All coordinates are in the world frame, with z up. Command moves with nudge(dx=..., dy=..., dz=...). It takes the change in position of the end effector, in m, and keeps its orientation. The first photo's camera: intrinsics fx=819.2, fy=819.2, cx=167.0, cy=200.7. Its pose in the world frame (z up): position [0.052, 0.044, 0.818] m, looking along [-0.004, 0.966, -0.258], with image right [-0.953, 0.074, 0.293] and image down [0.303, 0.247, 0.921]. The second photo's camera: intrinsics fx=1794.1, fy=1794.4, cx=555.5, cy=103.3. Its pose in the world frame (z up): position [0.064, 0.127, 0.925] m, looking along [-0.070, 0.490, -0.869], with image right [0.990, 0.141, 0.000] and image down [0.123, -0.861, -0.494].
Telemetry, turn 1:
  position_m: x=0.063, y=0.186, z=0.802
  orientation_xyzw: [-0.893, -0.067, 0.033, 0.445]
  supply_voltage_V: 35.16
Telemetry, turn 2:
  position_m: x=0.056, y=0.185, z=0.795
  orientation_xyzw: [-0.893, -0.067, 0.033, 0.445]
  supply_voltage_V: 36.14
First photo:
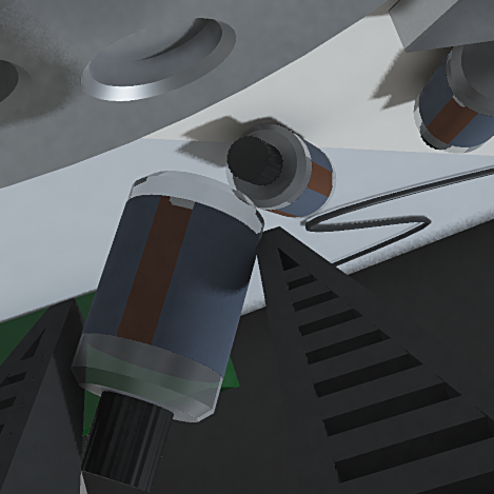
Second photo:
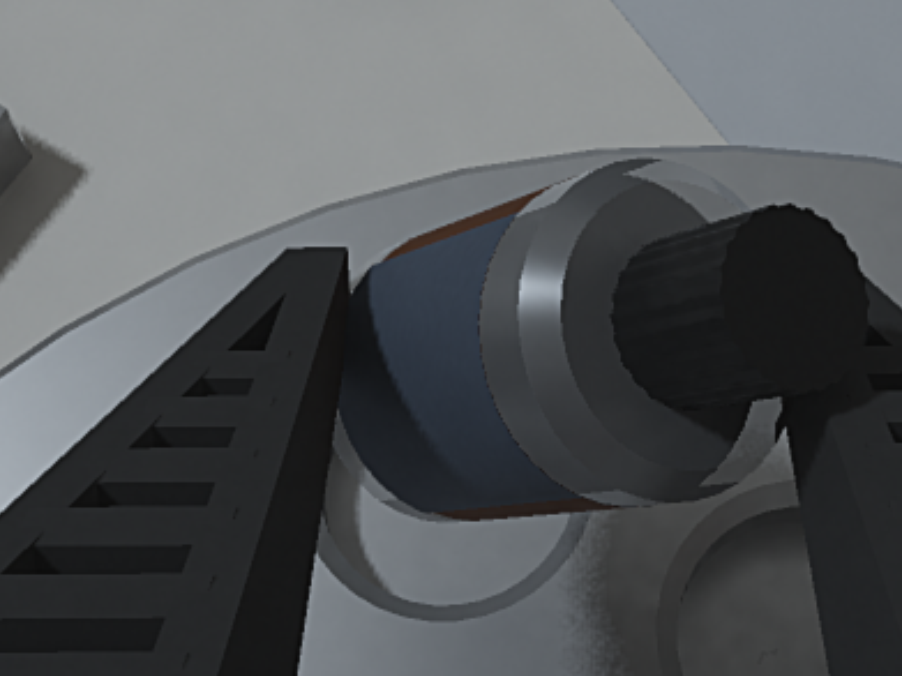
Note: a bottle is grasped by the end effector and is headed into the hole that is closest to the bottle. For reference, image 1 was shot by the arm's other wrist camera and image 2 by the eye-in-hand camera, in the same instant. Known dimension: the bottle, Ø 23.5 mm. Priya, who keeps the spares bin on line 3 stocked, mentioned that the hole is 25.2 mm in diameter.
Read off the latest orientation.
[-0.893, -0.067, 0.033, 0.445]
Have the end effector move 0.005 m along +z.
nudge(dx=0.000, dy=0.000, dz=0.005)
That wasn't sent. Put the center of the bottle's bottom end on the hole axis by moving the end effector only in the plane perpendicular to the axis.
nudge(dx=-0.001, dy=0.001, dz=0.000)
